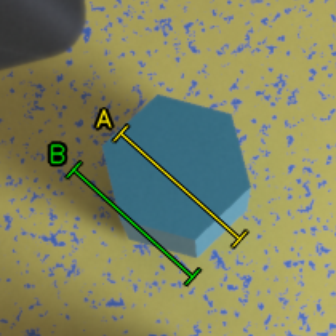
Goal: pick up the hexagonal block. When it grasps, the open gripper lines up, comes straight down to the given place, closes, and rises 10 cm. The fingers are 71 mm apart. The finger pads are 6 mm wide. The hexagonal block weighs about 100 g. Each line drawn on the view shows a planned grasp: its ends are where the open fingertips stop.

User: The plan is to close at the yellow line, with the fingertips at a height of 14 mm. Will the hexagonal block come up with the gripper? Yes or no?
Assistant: Yes
